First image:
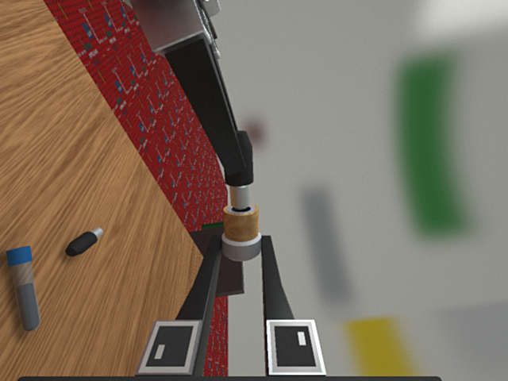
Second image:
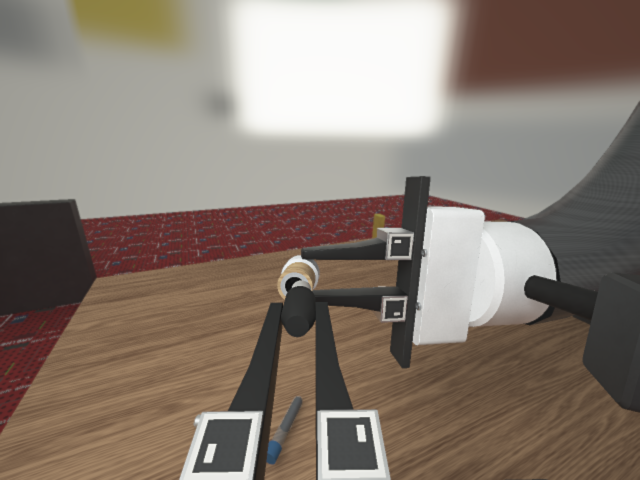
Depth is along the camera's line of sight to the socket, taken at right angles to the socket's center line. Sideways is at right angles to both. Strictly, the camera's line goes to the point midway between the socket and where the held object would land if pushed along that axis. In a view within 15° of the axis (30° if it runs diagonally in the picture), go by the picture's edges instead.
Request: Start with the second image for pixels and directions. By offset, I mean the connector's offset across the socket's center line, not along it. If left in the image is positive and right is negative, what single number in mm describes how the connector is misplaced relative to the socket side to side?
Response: -4 mm

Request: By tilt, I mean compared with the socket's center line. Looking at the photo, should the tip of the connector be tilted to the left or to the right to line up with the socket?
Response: To the right.

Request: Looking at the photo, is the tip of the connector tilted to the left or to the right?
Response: To the left.
